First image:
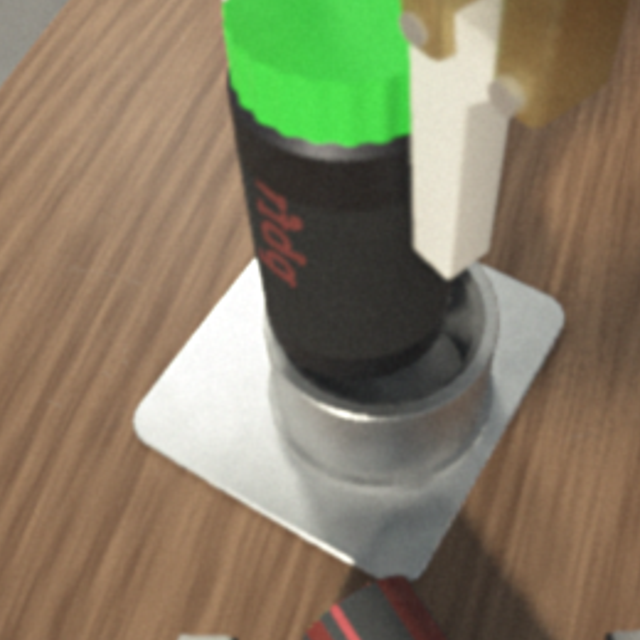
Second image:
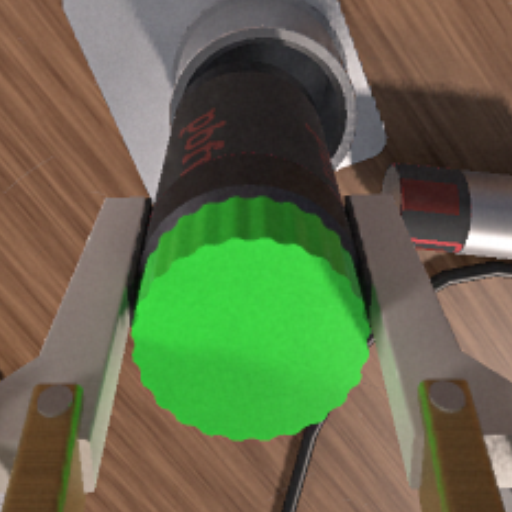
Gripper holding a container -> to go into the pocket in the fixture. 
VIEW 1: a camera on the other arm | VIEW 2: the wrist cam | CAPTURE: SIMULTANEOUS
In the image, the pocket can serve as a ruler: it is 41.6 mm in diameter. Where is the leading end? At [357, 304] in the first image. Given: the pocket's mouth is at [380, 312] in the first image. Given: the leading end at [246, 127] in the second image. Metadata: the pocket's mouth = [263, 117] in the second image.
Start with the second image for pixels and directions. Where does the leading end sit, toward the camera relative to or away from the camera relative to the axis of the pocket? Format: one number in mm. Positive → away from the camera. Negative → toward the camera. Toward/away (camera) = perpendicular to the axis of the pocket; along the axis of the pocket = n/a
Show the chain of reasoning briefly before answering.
The second image: leading end at [246, 127], pocket at [263, 117]
The first image: leading end at [357, 304], pocket at [380, 312]
Let g be the gap along the axis, d the offset away from the second image's camera, and s the offset to the right in the second image
s ≈ -4.8 mm
In the second image it looks 2.3 mm out along the axis: 0.4 g + 0.91 d + 0.03 s = 2.3
In the first image it looks 1.6 mm out along the axis: 0.55 g - 0.55 d - 0.62 s = 1.6
Solving: g = 0.1 mm, d = 2.6 mm
Answer: 2.6
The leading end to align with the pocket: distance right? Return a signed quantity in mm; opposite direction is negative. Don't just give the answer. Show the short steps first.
Leading end at [246, 127], pocket at [263, 117]
Gap along the axis ≈ 0.2 mm
Pushed straight in, it lands at [246, 126]
Its miss has a component of 17.4 px left
Scale that way ≈ 3.66 px/mm
Offset = 17.4 / 3.66 = 4.8 mm
Answer: 4.8
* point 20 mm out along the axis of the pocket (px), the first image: [380, 256]
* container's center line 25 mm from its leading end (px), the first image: [355, 232]
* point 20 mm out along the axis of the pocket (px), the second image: [266, 150]
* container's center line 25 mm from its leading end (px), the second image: [247, 171]
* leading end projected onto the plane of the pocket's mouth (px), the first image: [357, 305]
